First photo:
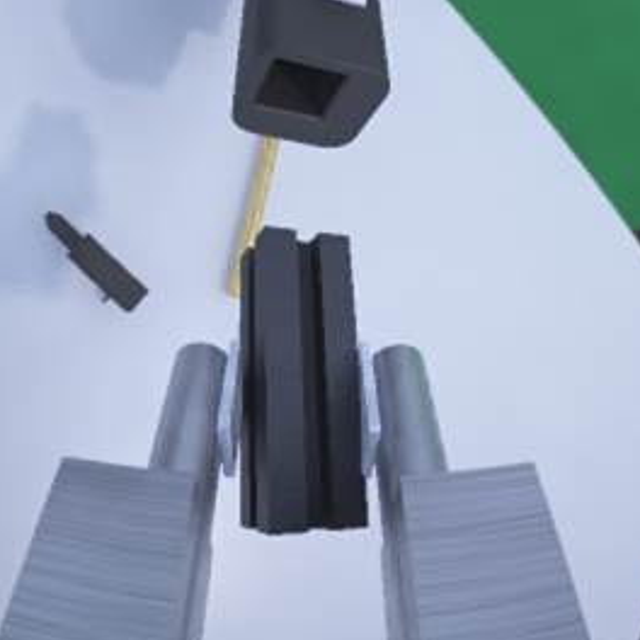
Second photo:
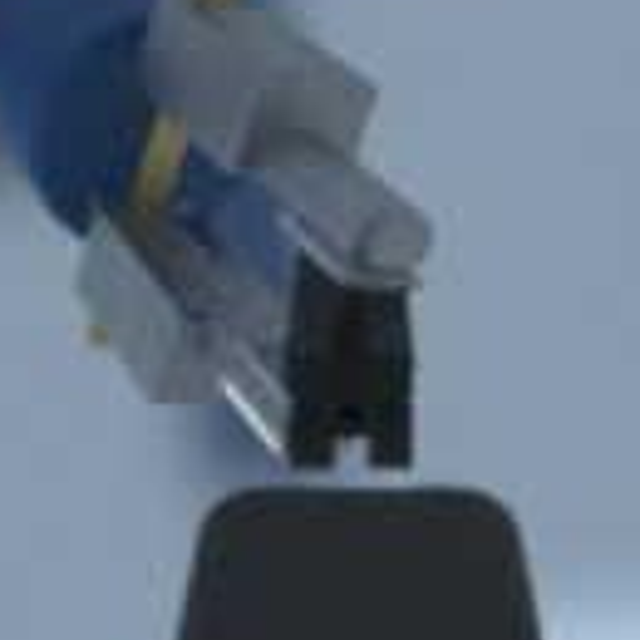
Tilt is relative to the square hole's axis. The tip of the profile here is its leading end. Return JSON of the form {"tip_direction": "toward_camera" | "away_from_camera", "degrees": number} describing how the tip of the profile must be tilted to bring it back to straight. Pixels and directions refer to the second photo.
{"tip_direction": "away_from_camera", "degrees": 2.8}

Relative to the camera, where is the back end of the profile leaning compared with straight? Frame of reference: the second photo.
Away from the camera

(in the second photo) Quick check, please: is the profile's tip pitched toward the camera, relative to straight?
Yes

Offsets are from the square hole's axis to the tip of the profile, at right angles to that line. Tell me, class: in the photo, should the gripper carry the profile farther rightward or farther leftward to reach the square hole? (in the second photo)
It should carry it farther leftward.

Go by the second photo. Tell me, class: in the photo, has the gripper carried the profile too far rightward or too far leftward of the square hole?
It has carried it too far rightward.

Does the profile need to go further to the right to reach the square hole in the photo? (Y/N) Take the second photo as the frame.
N
